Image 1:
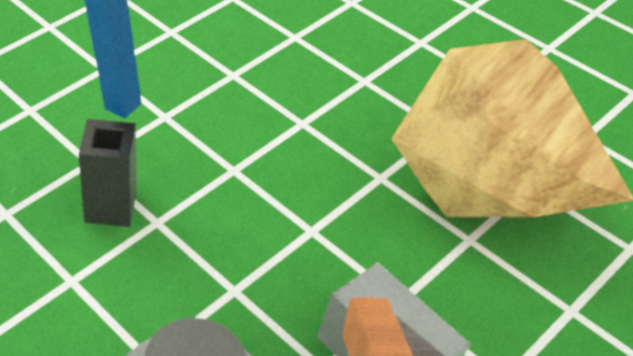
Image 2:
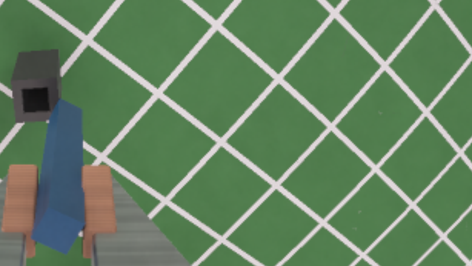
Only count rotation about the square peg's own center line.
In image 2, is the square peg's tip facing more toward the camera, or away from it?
away
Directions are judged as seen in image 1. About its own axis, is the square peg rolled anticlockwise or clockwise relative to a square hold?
clockwise
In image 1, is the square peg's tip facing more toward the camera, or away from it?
away
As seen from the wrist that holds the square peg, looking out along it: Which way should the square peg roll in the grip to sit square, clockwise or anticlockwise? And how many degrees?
anticlockwise, 26 deg
